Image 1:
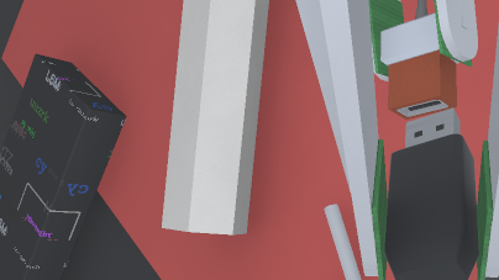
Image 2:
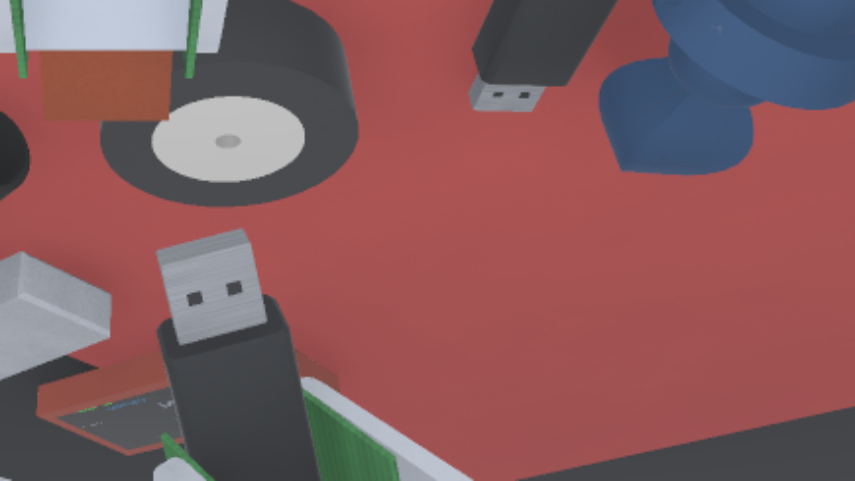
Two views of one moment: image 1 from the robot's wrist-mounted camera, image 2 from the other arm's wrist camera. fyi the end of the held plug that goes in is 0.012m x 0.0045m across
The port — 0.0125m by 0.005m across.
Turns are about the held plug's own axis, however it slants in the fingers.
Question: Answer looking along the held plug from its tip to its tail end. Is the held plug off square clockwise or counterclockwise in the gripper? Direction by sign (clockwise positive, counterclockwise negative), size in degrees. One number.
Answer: 23
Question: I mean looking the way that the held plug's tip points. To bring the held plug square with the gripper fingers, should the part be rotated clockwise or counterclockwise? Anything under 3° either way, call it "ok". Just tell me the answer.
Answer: Clockwise
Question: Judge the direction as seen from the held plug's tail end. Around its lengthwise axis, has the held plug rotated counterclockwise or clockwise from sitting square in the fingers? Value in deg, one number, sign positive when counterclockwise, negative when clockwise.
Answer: 23
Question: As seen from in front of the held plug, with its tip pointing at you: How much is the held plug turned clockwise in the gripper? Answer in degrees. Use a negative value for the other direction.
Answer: 23
